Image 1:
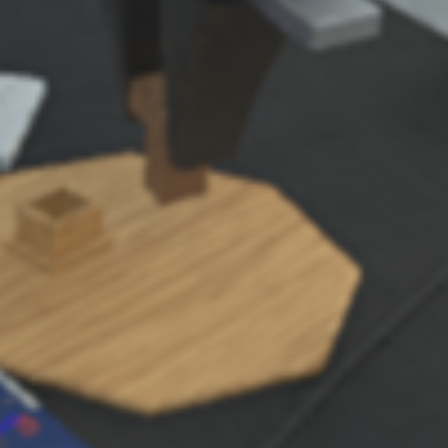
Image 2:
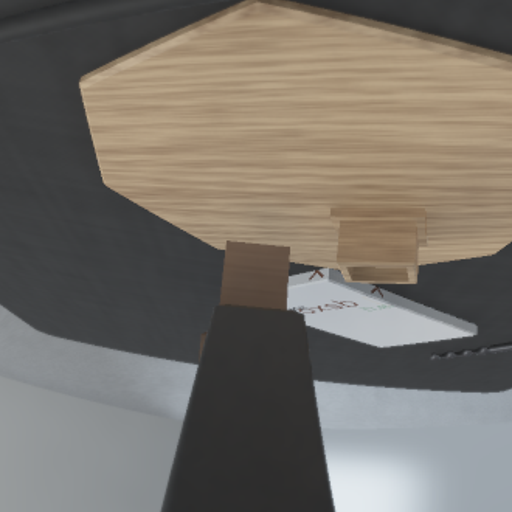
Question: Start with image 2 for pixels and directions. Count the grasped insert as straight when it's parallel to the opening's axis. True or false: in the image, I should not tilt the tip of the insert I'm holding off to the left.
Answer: True
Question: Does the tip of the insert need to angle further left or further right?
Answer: Further right
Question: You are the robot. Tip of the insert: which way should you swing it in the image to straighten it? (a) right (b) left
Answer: a
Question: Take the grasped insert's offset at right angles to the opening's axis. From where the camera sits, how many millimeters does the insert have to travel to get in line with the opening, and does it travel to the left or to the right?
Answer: 27 mm, to the right
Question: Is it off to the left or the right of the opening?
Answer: left
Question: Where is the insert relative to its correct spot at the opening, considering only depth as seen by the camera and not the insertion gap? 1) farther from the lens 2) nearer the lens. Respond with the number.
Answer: 2
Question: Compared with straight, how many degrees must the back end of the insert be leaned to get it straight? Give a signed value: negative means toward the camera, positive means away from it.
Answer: +5°
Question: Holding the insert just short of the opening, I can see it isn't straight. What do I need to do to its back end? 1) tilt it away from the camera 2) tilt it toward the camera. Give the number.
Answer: 1
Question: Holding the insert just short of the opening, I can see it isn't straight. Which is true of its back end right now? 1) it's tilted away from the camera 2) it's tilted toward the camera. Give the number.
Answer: 2
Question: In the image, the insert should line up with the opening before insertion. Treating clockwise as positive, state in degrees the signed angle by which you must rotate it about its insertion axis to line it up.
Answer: -18°
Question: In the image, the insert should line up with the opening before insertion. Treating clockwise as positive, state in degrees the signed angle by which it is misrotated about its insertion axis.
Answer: +18°
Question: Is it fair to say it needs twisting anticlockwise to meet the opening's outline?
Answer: Yes
